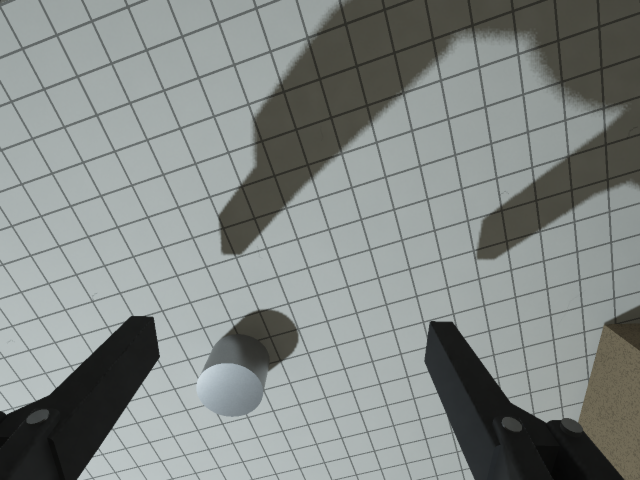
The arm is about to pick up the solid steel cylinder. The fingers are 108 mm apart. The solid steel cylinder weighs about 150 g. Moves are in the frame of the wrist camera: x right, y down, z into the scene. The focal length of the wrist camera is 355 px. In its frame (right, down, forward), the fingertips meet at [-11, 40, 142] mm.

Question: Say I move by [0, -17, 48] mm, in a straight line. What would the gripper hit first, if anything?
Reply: The table

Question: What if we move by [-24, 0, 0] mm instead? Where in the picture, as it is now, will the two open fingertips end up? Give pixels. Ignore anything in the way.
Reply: [97, 337] and [367, 342]
